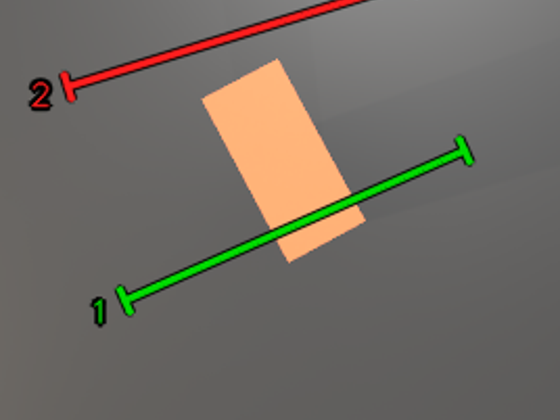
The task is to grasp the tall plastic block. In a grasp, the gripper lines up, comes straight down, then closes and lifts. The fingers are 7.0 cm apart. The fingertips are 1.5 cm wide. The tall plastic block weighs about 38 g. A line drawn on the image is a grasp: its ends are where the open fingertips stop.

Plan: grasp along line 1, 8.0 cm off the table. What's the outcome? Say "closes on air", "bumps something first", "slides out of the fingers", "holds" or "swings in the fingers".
holds
